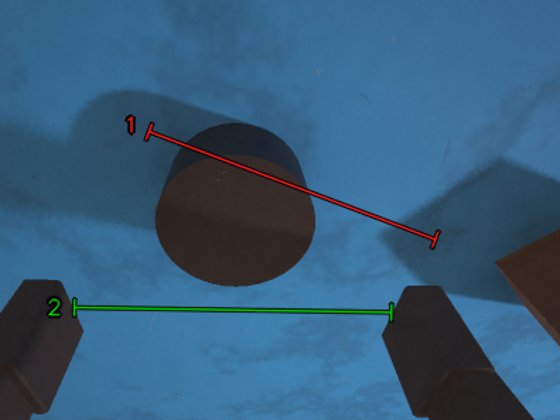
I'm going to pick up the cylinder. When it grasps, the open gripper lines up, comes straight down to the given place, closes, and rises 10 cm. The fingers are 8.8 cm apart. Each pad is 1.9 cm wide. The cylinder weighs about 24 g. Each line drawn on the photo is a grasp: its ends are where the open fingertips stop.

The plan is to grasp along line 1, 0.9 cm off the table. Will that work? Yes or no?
Yes
